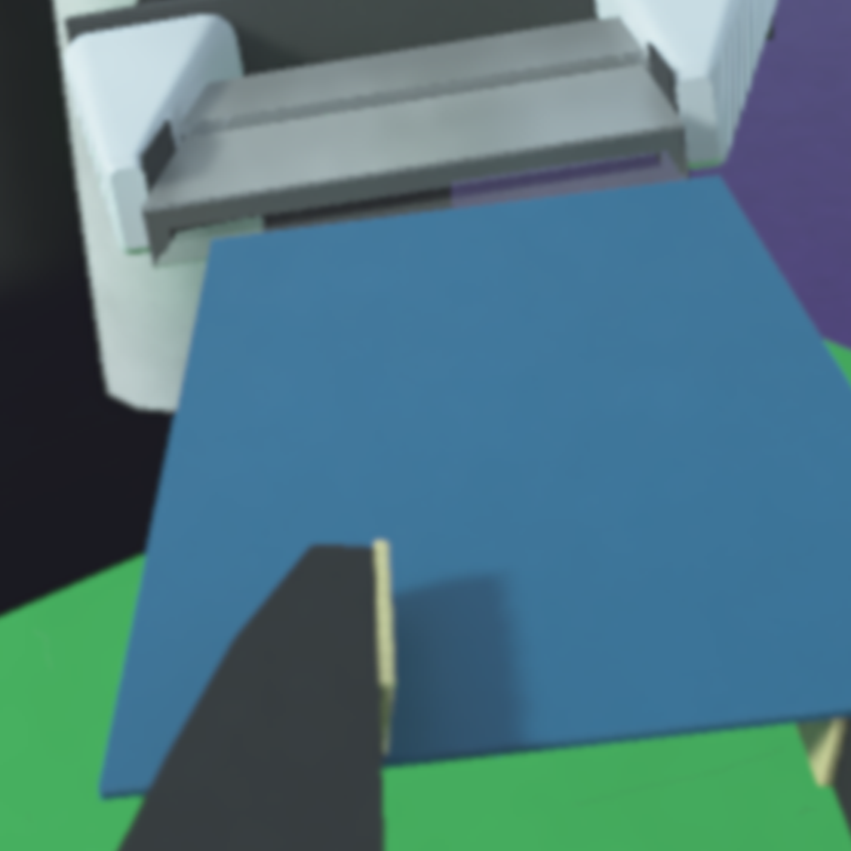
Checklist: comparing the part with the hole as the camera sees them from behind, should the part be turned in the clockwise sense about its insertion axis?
No
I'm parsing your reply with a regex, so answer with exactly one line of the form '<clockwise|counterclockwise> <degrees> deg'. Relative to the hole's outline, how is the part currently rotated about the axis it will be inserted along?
clockwise 2 deg
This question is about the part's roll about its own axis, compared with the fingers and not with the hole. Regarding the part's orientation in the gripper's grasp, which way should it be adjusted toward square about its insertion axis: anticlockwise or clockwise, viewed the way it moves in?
Clockwise
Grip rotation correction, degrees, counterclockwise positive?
-12°
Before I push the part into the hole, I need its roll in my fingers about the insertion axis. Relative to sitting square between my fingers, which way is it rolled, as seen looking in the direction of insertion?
Counterclockwise
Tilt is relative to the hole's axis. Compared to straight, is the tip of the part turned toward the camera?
Yes
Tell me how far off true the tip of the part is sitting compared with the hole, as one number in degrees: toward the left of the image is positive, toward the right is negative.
2°
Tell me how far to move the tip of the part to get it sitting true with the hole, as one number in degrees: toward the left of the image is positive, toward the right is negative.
-2°
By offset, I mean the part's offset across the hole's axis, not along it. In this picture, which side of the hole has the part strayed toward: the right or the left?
It has strayed toward the right.
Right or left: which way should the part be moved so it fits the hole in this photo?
left
